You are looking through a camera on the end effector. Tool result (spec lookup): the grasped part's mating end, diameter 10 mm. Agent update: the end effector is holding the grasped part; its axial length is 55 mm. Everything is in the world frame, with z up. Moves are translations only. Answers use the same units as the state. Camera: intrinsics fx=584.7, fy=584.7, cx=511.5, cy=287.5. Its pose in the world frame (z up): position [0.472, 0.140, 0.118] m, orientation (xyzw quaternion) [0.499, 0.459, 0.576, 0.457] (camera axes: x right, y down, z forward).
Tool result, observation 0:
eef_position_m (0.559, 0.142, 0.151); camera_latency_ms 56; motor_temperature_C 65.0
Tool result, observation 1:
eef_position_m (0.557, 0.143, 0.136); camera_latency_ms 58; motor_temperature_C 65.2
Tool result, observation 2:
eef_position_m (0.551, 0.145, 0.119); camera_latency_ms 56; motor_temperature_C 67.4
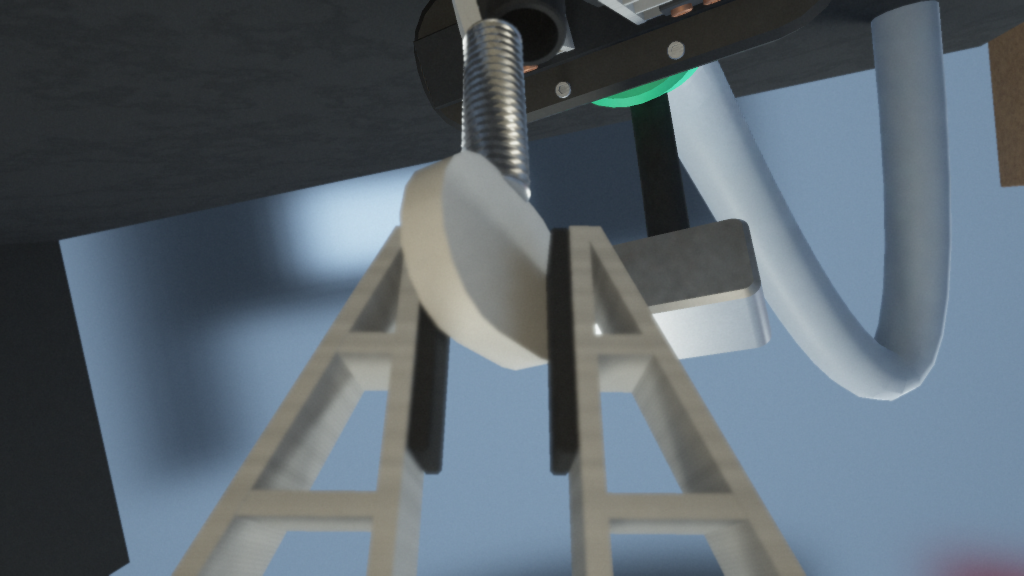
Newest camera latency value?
56 ms
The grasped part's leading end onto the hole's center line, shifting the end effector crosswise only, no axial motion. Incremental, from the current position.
(0.000, 0.005, 0.001)
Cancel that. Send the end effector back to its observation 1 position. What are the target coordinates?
(0.557, 0.143, 0.136)
